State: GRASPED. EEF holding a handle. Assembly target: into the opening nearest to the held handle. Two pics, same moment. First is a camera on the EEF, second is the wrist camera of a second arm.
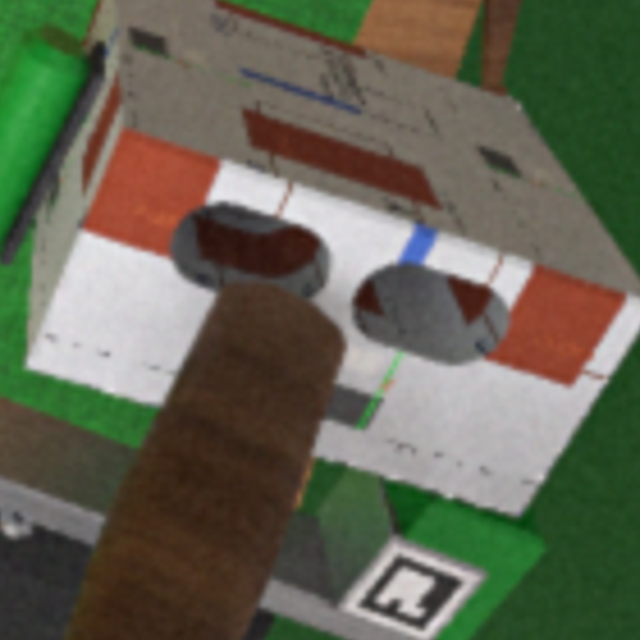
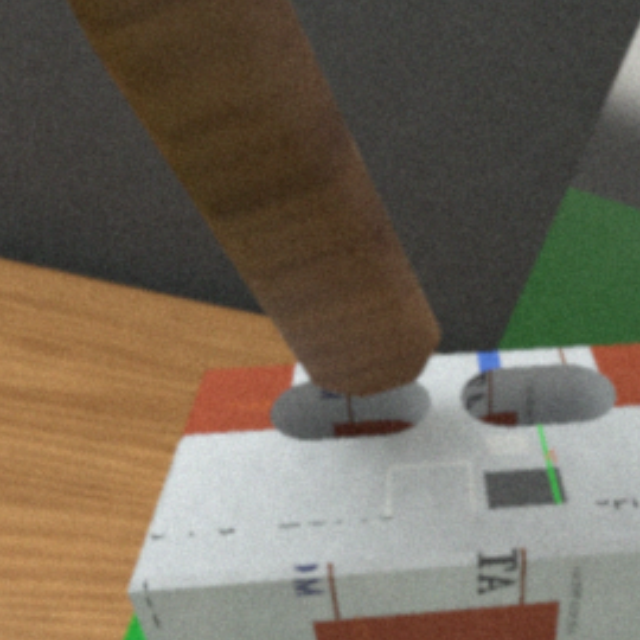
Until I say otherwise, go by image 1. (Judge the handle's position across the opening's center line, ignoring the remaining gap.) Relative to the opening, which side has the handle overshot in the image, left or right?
Right
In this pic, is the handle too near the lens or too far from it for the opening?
Too far
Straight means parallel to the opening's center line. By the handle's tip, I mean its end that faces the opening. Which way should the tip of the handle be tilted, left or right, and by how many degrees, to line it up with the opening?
Left, 18 degrees
